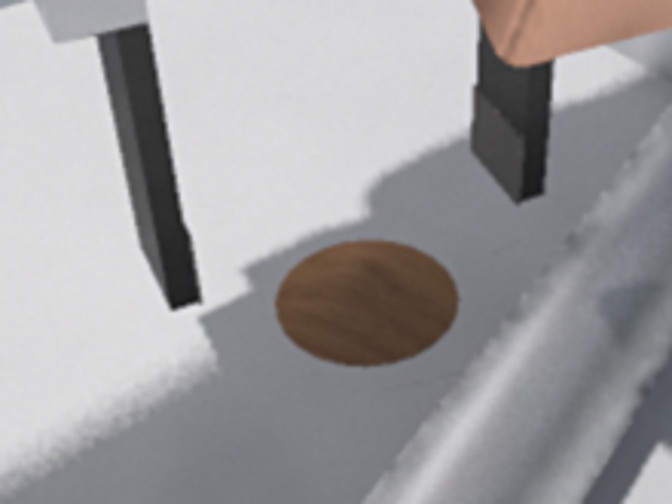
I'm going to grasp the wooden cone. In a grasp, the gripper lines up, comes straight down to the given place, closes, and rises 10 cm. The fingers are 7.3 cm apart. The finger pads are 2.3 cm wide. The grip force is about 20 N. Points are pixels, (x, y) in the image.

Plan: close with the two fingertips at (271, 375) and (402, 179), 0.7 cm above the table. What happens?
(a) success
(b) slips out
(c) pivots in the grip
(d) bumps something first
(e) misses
b
